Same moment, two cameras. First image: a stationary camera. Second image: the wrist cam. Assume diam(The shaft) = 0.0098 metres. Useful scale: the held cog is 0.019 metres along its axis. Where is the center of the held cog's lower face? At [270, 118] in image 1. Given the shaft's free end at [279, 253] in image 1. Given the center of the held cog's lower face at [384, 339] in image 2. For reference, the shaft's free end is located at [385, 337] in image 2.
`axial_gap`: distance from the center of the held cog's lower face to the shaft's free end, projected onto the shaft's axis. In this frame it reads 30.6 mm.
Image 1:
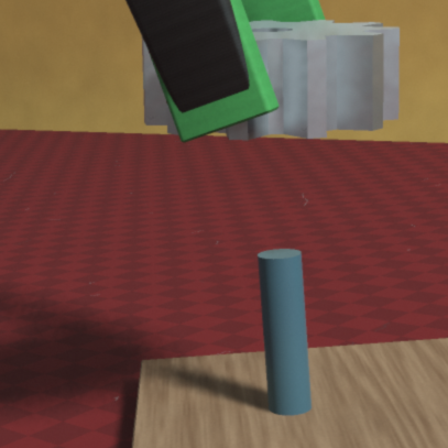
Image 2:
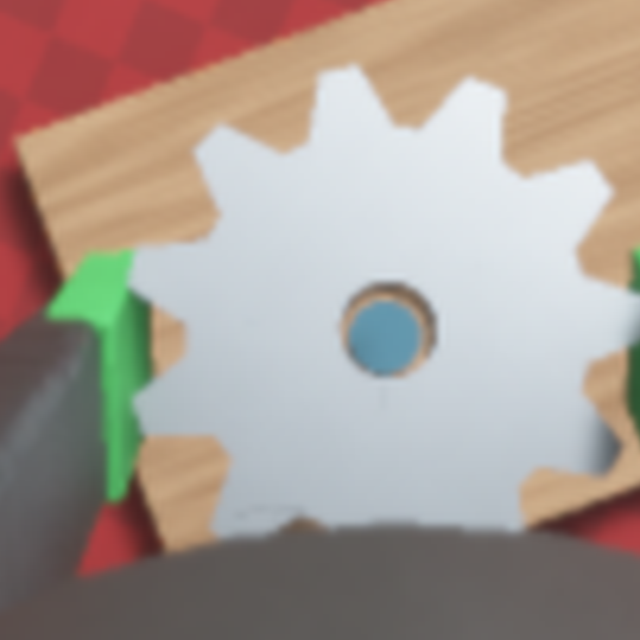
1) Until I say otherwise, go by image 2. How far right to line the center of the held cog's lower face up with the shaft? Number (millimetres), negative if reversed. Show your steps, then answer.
Leading end at [384, 339], shaft at [385, 337]
Gap along the axis ≈ 30.6 mm
Pushed straight on, it lands at [385, 336]
Its miss has a component of 0.1 px right
Scale that way ≈ 7.44 px/mm
Offset = 0.1 / 7.44 = 0.0 mm
So: 0.0

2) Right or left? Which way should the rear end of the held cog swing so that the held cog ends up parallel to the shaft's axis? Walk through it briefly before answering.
Leading end at [384, 339]
10 mm back along its center line: [386, 334]
If it were straight, that would be at [384, 340]
The difference has a component of 2.6 px right
At about 9.06 px/mm, that's 2.6 / 9.06 = 0.3 mm
Its rear end leans asin(0.3 / 10) = 2° that way, so its leading end points left
So: left

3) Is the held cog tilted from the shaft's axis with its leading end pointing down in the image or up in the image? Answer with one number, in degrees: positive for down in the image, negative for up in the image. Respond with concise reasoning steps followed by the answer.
Leading end at [384, 339]
10 mm back along its center line: [386, 334]
If it were straight, that would be at [384, 340]
The difference has a component of 6.2 px up in the image
At about 9.15 px/mm, that's 6.2 / 9.15 = 0.7 mm
Its rear end leans asin(0.7 / 10) = 4° that way, so its leading end points down in the image
So: 4
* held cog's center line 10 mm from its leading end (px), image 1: [269, 73]
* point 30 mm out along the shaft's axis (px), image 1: [269, 120]
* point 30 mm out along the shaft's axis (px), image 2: [384, 340]
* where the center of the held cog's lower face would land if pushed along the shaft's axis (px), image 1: [279, 253]

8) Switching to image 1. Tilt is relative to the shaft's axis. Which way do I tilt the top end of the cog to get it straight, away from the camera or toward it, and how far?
Away from the camera, 3 degrees
